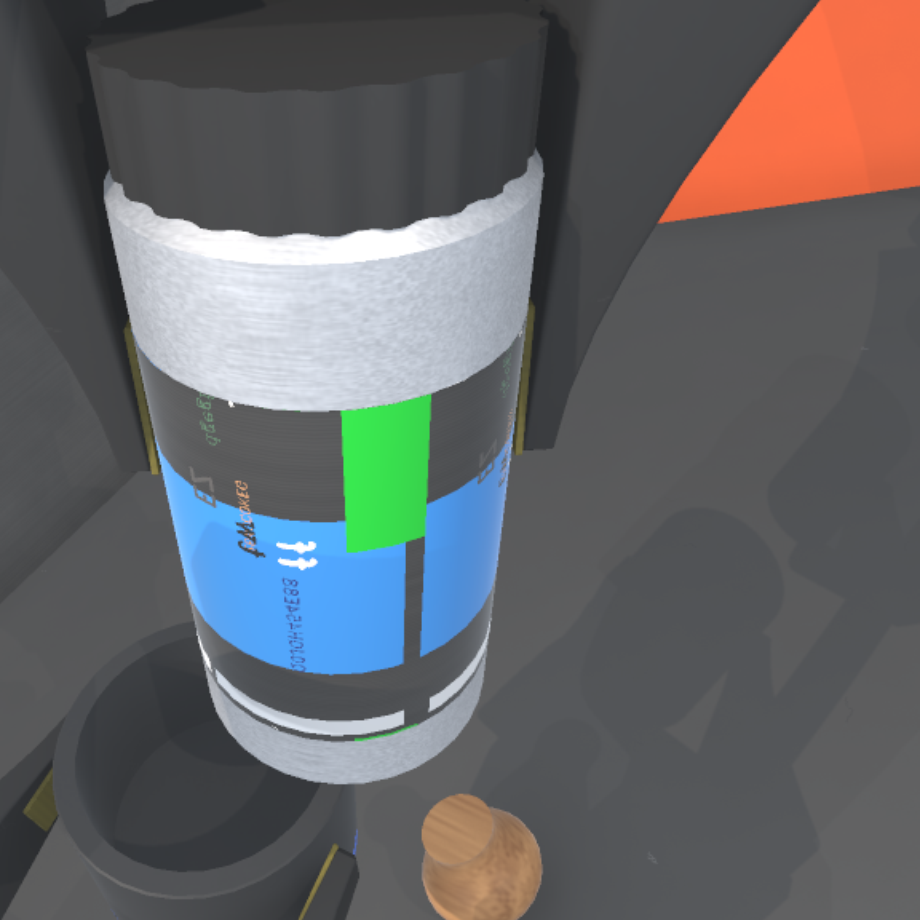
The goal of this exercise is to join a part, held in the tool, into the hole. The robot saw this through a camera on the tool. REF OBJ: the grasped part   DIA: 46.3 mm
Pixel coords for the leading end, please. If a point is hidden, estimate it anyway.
(345, 664)
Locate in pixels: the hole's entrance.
(203, 740)
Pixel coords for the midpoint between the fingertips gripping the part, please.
(335, 440)
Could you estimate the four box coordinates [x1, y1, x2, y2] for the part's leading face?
[222, 573, 470, 778]
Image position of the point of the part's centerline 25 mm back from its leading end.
(340, 563)
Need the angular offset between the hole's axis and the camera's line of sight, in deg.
30
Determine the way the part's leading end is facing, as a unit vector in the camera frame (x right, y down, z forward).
[0.04, 0.77, 0.64]
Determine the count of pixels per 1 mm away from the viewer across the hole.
4.9
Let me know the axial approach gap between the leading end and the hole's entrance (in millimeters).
21.1
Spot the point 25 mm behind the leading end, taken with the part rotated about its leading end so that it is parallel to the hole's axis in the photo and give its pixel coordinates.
(340, 572)
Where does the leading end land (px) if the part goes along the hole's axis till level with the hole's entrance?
(349, 727)
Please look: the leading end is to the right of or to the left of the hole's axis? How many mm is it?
27.1 mm right
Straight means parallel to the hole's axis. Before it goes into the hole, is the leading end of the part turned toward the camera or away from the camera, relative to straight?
toward
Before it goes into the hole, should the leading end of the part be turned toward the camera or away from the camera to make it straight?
away
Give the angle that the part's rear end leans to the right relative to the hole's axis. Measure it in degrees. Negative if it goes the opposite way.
1
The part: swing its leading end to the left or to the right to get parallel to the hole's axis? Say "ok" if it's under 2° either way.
ok
